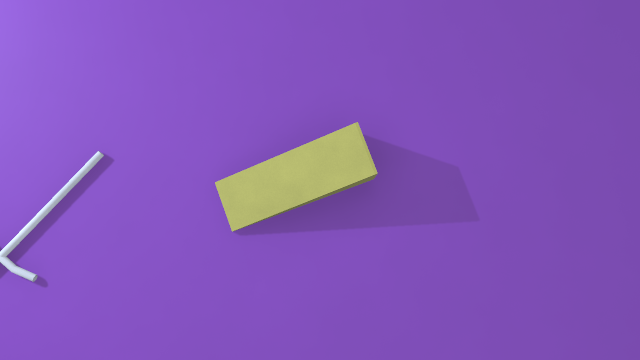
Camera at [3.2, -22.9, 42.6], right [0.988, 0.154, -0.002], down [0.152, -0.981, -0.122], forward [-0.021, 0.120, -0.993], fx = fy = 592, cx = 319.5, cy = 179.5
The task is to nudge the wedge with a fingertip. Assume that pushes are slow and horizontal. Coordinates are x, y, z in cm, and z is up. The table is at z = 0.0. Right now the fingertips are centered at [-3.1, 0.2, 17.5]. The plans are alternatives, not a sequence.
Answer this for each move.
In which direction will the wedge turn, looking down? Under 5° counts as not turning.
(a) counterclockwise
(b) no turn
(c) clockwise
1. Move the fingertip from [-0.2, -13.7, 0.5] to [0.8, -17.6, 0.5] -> a
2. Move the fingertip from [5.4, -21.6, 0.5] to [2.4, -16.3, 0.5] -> a
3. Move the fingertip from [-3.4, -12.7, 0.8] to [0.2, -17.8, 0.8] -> a
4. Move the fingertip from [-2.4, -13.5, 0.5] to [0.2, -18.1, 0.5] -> a
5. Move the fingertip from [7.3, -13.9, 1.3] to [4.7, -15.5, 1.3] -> b
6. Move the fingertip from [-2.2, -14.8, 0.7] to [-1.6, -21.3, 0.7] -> a
